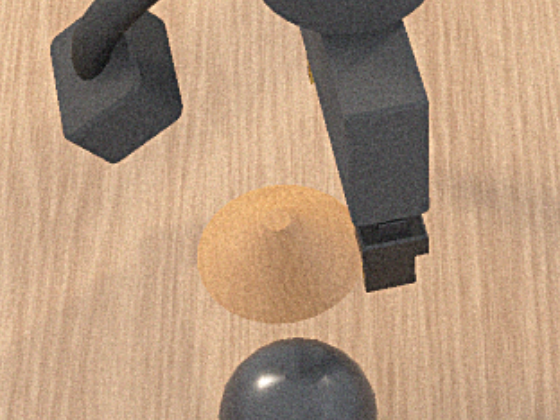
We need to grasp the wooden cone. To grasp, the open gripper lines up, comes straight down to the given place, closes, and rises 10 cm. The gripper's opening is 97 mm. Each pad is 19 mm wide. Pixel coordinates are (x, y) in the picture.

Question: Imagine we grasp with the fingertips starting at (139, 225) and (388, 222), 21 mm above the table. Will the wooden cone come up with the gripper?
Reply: No
